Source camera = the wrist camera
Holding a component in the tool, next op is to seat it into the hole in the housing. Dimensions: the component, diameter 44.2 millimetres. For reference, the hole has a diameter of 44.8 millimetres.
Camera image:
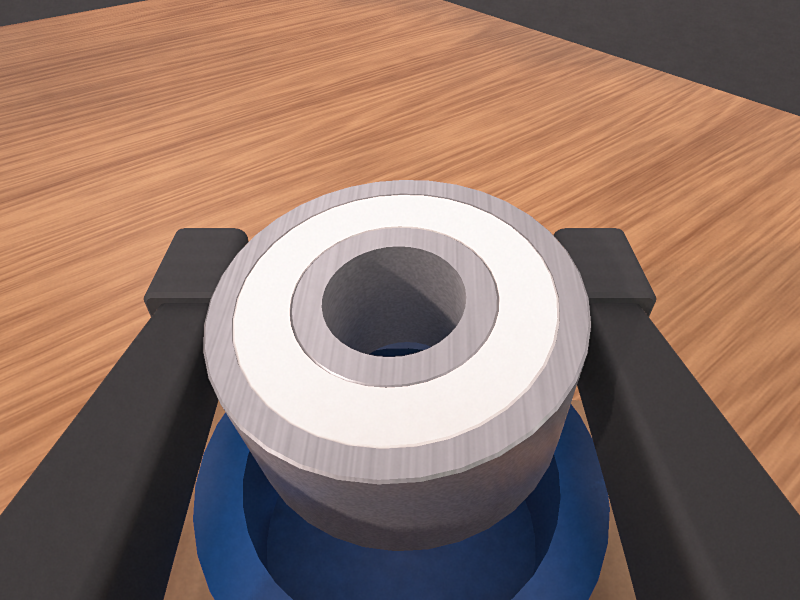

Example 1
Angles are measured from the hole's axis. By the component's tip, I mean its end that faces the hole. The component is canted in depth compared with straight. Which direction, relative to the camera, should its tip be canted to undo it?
Toward the camera
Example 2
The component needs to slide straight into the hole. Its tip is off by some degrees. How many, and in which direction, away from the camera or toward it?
7 degrees, away from the camera.
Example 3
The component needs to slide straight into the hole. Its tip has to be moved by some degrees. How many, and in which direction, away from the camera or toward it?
7 degrees, toward the camera.
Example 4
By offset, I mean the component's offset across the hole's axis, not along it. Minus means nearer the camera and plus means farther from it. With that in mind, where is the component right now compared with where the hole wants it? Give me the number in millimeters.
+7 mm
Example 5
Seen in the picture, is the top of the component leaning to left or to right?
left
